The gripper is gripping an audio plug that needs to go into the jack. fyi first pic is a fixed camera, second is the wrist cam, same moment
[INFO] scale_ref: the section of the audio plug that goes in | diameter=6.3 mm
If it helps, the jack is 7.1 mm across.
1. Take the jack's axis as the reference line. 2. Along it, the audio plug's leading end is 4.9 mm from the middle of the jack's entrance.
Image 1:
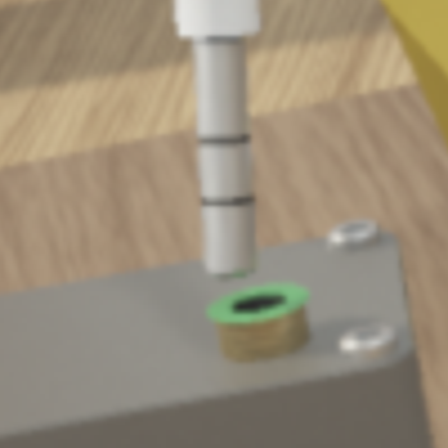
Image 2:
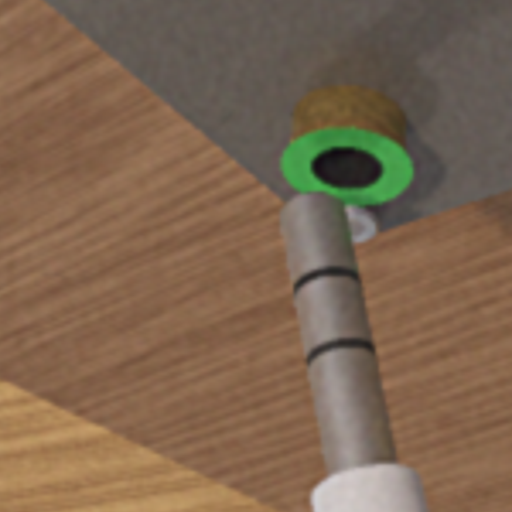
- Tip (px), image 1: [232, 276]
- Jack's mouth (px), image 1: [258, 303]
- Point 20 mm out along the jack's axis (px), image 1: [230, 151]
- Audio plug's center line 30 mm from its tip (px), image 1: [219, 32]
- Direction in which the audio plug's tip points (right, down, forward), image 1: [0.04, 1.00, 0.09]
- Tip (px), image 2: [311, 204]
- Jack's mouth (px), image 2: [347, 168]
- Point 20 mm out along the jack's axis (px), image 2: [337, 350]
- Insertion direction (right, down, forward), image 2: [0.01, -0.92, 0.38]
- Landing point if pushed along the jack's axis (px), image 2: [313, 161]
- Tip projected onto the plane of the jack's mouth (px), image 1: [238, 313]

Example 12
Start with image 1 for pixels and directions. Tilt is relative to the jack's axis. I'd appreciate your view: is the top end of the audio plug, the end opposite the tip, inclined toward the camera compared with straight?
No

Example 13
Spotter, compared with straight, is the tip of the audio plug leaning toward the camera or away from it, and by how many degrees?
Toward the camera, 10°

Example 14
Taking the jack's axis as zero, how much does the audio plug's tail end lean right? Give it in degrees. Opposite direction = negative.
7

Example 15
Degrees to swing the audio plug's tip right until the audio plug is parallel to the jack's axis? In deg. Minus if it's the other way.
7

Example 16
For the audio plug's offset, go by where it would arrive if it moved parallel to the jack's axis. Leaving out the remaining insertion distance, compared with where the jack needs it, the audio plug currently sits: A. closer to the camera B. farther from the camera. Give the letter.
A

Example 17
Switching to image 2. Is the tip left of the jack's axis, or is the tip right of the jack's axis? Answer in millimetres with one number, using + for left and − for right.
3.2

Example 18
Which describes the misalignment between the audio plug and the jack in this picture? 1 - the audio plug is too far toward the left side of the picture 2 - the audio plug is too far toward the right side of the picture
1
